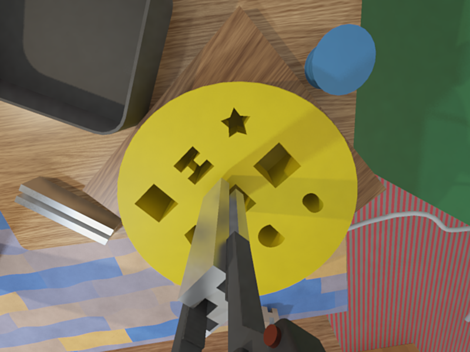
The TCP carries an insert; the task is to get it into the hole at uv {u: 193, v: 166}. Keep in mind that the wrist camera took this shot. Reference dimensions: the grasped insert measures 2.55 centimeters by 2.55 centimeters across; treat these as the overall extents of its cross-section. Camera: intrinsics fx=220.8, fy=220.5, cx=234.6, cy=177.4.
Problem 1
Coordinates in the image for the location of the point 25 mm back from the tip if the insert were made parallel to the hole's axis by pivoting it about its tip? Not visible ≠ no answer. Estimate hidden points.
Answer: [222, 209]
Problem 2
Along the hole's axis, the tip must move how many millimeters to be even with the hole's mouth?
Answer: Can't tell exactly from this far: probably 0 to 21 mm. A closer look would help.
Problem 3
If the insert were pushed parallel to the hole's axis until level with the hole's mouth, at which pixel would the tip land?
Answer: [223, 192]
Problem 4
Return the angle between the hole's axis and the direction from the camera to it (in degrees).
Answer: 19.7
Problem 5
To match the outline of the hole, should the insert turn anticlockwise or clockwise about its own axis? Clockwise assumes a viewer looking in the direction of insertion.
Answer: Clockwise
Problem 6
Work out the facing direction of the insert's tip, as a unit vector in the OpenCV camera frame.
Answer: [-0.02, -0.35, 0.94]
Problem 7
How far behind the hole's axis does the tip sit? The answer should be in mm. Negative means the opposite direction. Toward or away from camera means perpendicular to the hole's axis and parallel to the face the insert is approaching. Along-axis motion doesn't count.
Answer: 18.7
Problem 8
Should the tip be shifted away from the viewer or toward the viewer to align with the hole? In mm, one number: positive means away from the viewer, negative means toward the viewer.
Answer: -18.7
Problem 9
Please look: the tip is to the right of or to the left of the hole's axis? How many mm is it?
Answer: 31.6 mm right
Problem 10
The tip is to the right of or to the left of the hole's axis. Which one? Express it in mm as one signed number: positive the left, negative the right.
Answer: -31.6
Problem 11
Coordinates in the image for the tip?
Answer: [223, 195]
